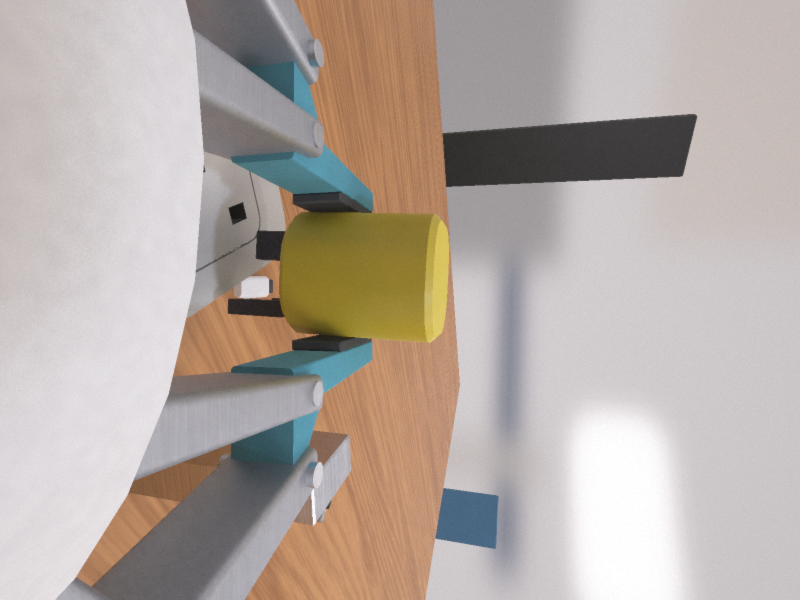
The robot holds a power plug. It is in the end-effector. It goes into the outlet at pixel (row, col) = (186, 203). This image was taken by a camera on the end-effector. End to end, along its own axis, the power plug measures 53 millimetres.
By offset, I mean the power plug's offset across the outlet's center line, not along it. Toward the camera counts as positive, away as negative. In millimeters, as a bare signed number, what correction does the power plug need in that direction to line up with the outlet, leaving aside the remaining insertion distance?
14
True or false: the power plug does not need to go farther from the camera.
True
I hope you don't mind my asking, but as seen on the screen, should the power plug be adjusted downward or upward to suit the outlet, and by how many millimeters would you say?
Upward, 23 mm
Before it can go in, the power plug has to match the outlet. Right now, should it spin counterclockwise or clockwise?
counterclockwise
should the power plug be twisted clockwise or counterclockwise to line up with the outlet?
counterclockwise
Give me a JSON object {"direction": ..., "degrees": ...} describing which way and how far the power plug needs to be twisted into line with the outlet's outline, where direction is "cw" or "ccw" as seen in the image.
{"direction": "ccw", "degrees": 25}
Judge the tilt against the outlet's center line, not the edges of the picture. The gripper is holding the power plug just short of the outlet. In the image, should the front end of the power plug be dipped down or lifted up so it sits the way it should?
down
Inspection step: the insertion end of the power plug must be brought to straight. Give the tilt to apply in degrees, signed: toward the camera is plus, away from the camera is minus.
-3°
